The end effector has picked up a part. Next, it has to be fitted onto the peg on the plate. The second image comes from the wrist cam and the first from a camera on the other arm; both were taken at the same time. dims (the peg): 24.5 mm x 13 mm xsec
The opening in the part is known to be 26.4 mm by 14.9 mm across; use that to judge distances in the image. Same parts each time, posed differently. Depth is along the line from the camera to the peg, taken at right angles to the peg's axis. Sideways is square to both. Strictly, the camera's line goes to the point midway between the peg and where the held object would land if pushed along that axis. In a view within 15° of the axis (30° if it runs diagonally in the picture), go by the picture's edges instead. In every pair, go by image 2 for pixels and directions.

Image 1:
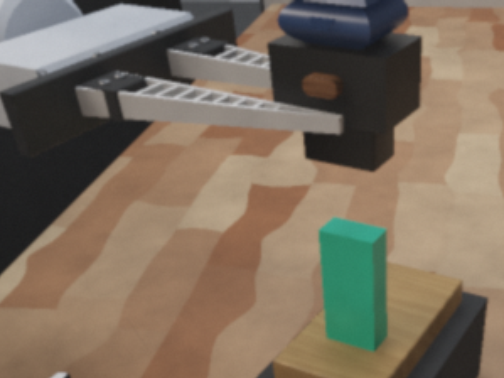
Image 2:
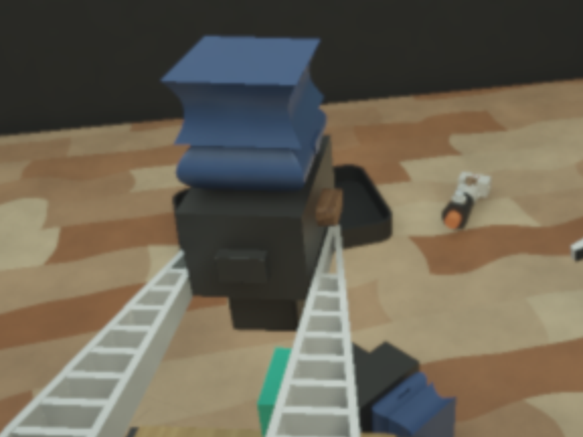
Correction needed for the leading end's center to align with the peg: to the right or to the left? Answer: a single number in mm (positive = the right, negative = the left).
0.0
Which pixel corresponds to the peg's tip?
x=287, y=375

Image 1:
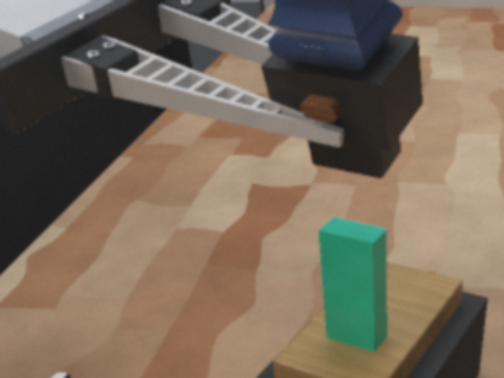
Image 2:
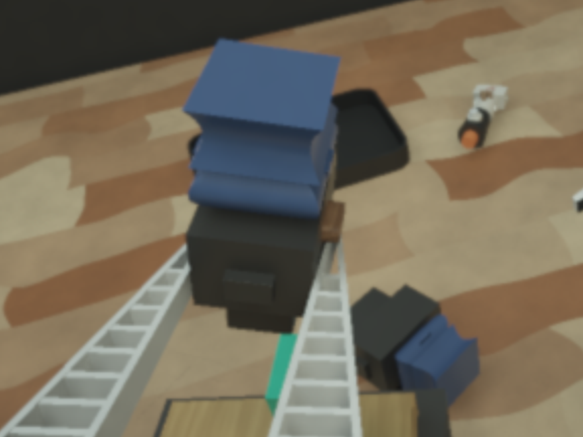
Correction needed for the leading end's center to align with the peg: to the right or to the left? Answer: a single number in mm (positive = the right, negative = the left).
-1.1
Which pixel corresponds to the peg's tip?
x=292, y=364

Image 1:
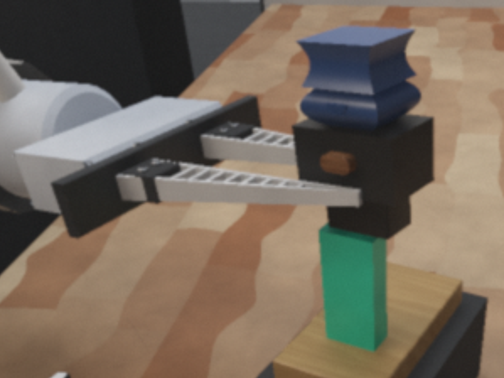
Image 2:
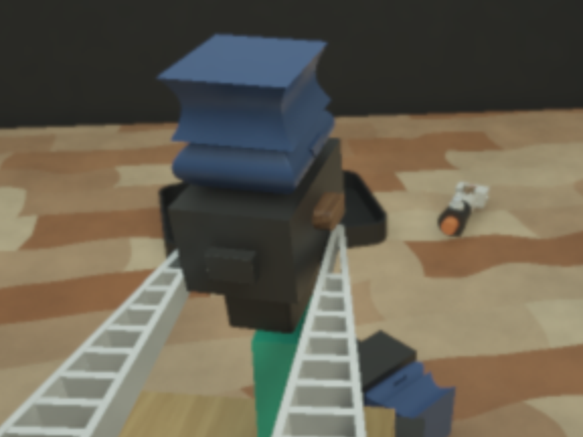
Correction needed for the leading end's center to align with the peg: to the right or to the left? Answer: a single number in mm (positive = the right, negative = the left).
1.7
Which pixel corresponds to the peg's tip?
x=285, y=315

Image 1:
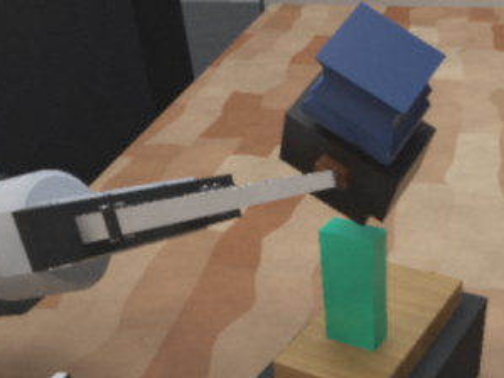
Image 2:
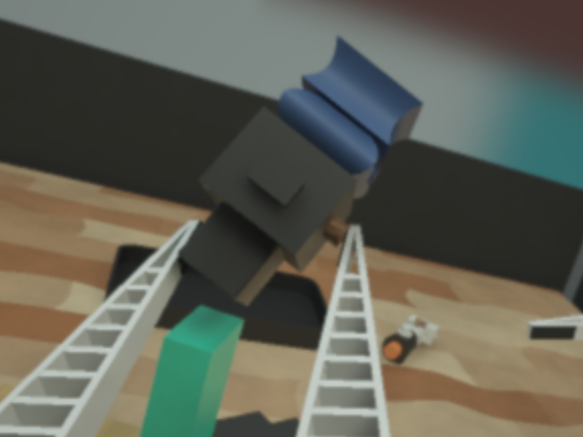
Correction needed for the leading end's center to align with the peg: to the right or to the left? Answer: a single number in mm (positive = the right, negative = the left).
1.0
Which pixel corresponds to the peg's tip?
x=206, y=327

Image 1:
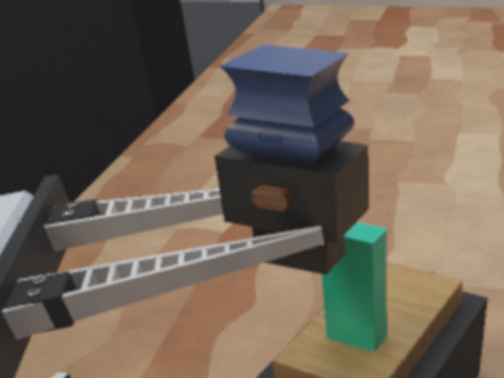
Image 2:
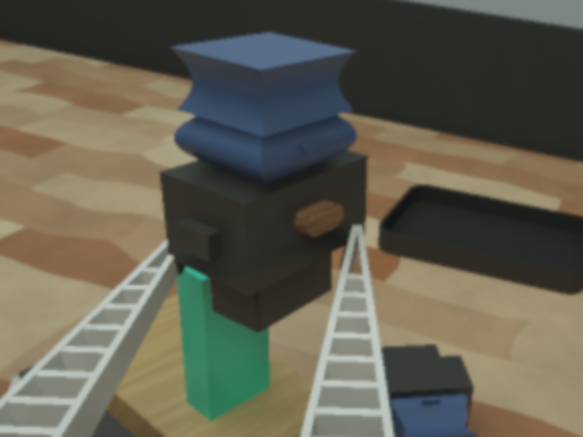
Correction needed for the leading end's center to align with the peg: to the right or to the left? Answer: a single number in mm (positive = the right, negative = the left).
-14.0
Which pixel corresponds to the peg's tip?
x=223, y=258

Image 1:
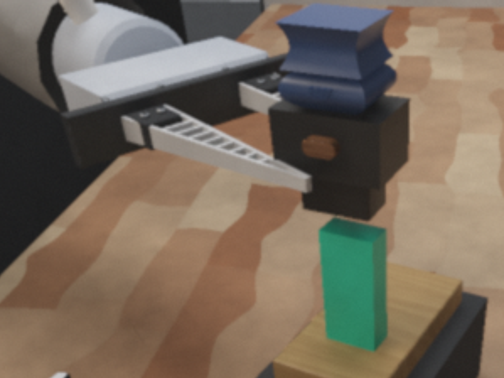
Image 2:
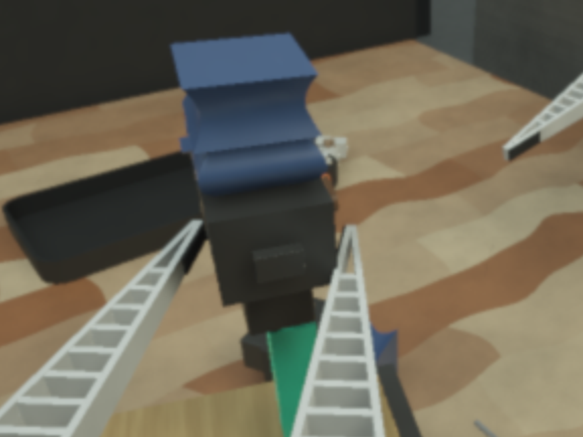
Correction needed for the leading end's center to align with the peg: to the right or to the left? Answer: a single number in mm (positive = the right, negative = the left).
3.6
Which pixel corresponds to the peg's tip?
x=286, y=303
